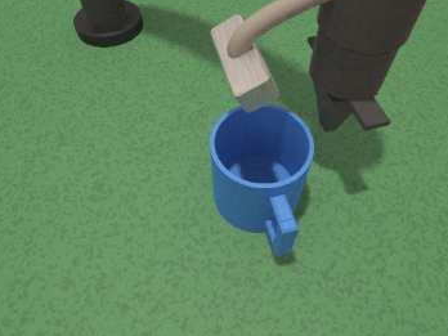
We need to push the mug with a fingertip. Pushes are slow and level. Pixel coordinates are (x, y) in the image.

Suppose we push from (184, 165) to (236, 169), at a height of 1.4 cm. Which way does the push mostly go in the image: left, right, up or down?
right

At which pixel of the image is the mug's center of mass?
(260, 178)

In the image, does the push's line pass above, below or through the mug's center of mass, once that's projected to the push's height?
Above it

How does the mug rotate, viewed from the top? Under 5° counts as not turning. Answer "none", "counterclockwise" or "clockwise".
clockwise
